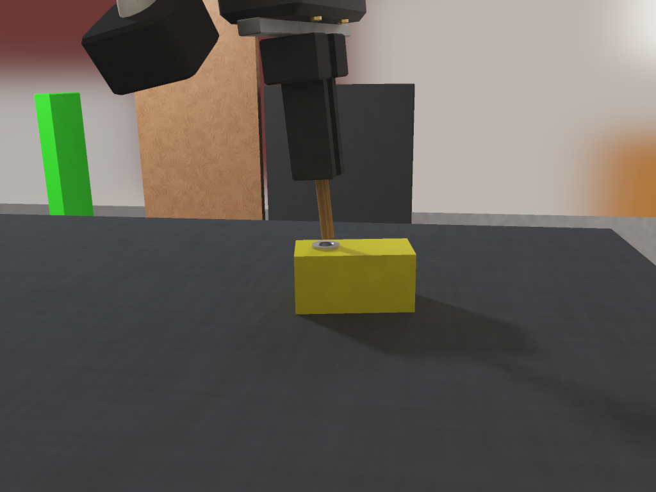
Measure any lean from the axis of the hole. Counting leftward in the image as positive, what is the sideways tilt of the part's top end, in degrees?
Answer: 5.3°

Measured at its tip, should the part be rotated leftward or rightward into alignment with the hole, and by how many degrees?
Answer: Leftward, 5.3°

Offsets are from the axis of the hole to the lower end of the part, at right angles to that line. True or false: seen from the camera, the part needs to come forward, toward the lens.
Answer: True

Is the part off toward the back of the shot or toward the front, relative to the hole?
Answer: Toward the back

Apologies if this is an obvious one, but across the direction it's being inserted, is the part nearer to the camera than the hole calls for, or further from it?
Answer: further

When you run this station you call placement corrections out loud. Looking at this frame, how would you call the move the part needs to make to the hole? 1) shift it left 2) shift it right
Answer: 1
